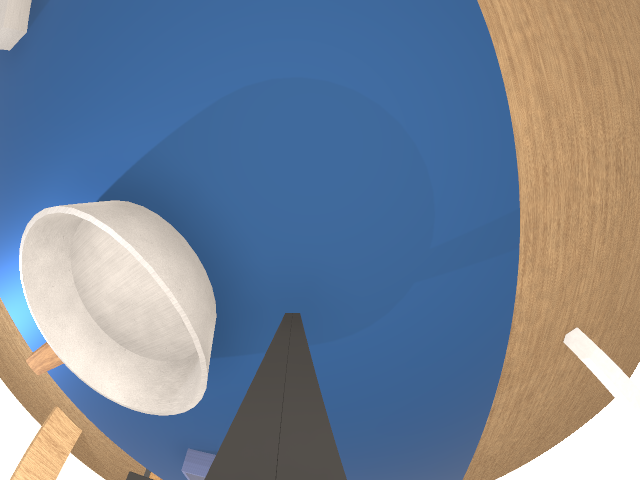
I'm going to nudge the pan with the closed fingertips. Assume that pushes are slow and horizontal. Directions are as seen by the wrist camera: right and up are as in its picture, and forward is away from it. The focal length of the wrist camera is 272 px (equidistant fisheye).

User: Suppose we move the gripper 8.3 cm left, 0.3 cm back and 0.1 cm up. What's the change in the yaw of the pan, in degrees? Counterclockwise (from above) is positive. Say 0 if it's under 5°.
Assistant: 0

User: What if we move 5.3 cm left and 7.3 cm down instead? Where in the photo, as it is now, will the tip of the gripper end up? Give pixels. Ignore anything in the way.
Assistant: (224, 406)

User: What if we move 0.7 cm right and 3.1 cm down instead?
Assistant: (304, 362)
